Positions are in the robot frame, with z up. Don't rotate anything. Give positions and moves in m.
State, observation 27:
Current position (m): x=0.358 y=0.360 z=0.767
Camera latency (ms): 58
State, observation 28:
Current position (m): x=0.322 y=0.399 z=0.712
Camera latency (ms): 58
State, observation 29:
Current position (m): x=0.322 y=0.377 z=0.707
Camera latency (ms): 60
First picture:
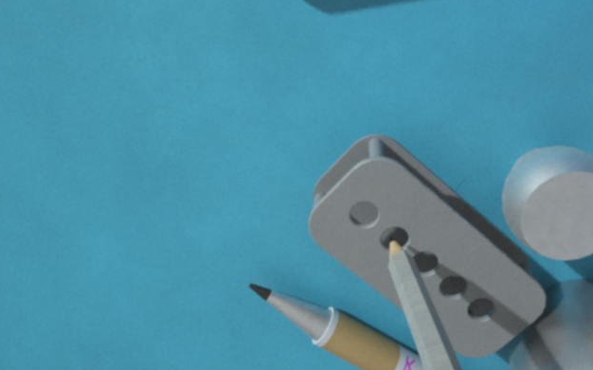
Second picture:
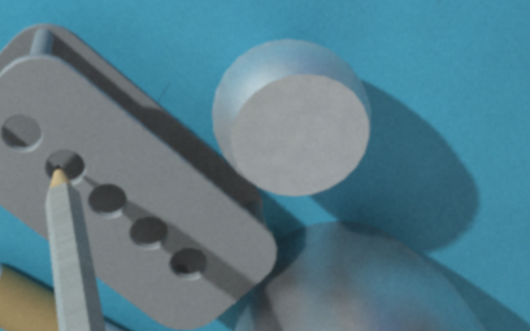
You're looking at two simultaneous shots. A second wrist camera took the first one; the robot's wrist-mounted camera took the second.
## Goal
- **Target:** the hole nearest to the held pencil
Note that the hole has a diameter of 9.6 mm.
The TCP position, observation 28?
x=0.322 y=0.399 z=0.712

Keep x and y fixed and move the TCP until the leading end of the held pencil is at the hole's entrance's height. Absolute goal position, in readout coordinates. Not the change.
x=0.322 y=0.377 z=0.703
